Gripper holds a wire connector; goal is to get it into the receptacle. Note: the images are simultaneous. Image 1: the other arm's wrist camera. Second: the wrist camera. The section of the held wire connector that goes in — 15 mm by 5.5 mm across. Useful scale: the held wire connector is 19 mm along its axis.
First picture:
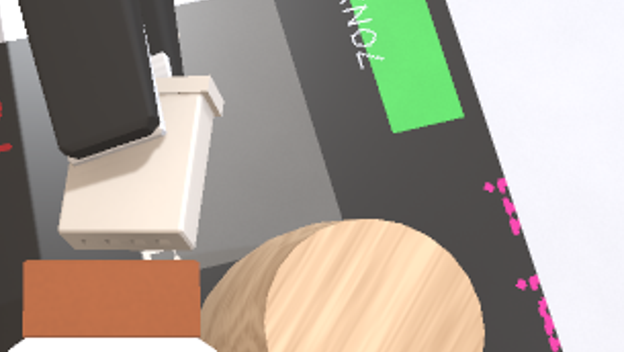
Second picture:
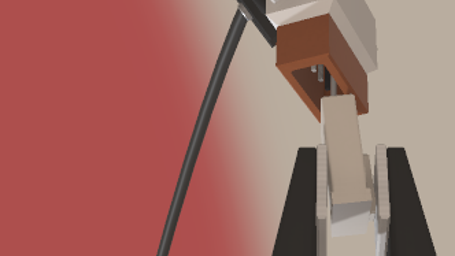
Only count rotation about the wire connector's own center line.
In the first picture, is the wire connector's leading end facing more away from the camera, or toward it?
Toward
